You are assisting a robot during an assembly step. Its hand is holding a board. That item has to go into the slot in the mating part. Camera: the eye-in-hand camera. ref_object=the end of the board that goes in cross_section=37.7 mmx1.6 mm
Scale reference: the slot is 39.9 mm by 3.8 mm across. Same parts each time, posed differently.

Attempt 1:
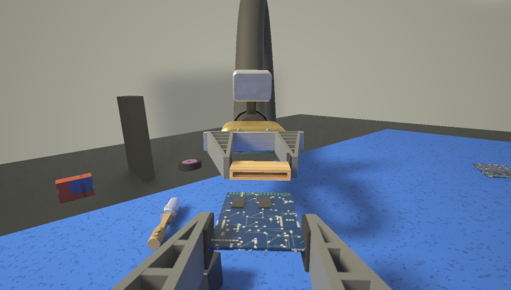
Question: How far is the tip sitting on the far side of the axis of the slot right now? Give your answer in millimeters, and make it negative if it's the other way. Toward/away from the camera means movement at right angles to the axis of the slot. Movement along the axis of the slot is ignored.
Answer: 0.0
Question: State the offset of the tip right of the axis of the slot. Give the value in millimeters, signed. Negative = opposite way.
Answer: 0.0
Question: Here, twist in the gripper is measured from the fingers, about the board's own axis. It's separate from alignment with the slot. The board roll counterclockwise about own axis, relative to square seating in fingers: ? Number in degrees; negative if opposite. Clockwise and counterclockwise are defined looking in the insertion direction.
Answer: 0
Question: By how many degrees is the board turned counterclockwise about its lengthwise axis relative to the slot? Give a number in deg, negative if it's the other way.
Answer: 0

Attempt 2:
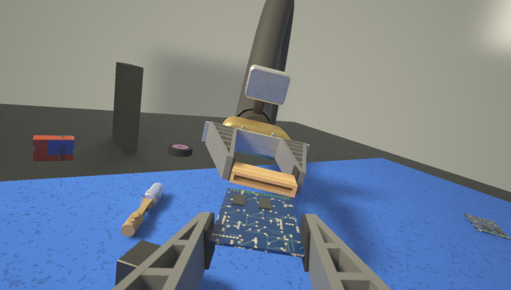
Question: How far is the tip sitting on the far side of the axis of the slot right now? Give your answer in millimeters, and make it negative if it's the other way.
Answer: -0.3
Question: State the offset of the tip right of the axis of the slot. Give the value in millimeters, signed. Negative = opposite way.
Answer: -2.4
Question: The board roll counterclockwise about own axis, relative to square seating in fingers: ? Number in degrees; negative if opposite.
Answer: -8
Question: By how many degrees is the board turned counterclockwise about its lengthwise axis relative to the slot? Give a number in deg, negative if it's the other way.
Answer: 5

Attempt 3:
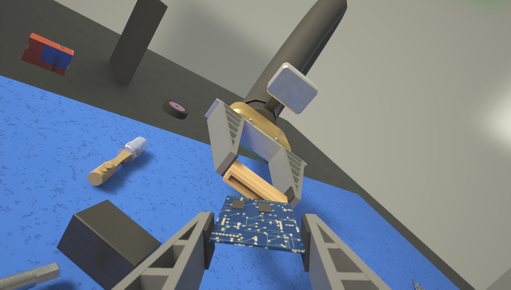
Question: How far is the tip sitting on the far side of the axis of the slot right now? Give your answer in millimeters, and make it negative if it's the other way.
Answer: 1.0
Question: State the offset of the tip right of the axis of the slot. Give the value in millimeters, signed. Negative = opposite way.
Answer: 1.9
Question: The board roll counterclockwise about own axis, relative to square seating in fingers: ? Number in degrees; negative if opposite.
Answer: -6
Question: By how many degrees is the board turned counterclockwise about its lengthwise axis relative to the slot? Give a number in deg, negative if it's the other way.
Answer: 30

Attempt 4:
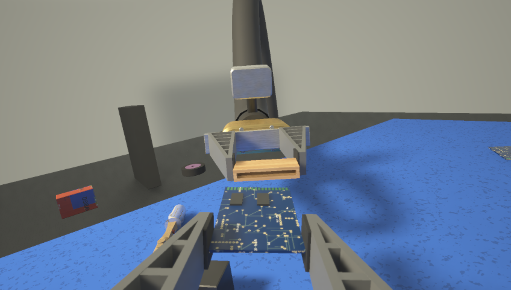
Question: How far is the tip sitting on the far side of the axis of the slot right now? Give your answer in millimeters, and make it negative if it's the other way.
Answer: 2.1
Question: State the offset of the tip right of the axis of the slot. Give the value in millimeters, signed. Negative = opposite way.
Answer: -5.6
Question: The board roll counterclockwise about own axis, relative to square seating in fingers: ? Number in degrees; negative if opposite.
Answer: 0
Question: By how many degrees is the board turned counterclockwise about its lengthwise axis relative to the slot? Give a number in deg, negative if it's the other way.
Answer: -4

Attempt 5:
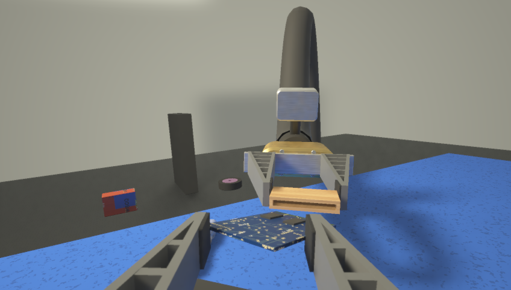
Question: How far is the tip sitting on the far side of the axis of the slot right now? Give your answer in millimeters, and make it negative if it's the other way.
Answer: 0.9
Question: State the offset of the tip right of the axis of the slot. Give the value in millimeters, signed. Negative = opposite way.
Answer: 0.5
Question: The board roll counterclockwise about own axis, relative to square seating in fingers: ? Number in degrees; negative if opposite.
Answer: -6
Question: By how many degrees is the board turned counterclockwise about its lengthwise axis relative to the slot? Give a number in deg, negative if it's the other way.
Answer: 0

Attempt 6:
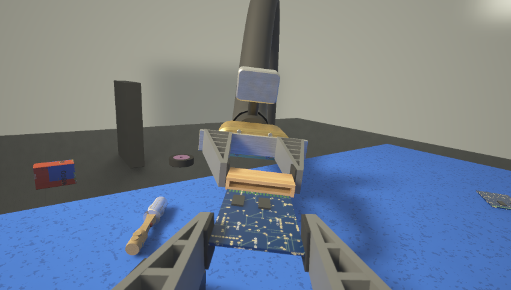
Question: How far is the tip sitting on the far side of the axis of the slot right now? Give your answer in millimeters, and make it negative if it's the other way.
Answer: -0.6
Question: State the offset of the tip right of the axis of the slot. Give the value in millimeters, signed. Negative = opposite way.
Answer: -0.9
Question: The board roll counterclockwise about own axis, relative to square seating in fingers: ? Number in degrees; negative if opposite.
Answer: -6
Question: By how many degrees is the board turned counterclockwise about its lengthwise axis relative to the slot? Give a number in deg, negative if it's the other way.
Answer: 0

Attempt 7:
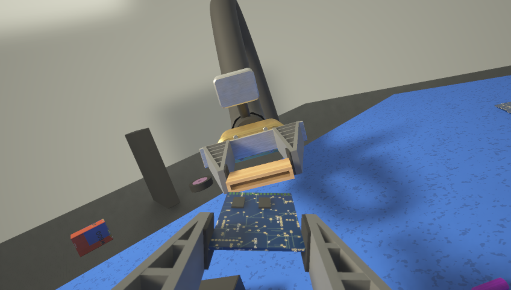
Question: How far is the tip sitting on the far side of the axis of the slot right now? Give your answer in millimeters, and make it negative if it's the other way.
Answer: 2.5
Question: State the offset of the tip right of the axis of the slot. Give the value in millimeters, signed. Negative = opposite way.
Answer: -0.1
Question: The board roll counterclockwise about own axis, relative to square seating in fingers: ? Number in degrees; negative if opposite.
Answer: 0
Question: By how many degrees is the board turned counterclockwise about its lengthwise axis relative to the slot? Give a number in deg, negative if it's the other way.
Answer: -15

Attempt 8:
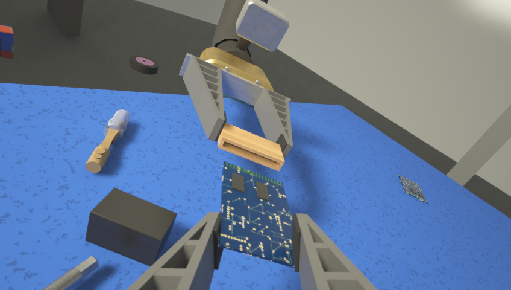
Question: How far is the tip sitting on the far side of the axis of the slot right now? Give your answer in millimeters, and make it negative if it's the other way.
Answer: -0.4
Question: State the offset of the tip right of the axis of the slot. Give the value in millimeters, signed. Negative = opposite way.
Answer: -0.2
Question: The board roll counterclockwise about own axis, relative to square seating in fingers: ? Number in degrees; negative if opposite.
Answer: -27
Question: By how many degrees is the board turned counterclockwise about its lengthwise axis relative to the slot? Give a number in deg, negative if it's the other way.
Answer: 0
